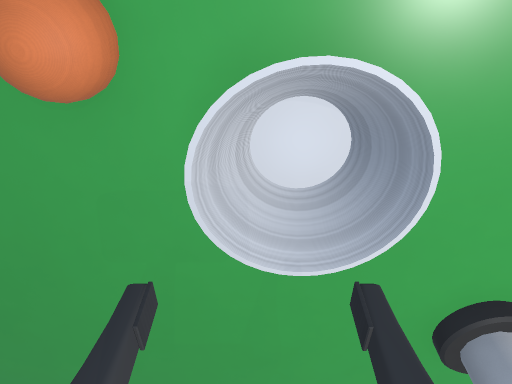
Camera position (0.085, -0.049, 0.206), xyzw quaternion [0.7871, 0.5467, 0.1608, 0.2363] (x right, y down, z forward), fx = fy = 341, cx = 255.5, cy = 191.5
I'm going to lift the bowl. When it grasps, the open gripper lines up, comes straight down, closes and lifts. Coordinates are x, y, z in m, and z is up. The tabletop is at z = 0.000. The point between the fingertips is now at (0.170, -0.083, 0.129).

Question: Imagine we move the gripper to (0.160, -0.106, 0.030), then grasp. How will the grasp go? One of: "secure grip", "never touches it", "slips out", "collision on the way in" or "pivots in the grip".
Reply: pivots in the grip

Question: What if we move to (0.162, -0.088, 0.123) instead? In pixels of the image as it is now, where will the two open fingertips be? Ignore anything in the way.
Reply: (134, 268) and (326, 268)

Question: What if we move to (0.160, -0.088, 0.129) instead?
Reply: (125, 278) and (328, 278)

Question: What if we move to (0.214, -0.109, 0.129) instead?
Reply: (152, 374) and (309, 374)

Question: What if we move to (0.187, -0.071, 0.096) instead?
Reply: (218, 251) and (370, 251)

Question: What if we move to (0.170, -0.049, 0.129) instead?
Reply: (248, 268) and (457, 268)

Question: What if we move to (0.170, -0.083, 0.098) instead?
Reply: (174, 233) and (334, 233)

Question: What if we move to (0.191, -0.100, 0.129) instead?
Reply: (143, 338) and (318, 338)

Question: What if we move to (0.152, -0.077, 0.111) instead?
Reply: (158, 217) and (346, 217)
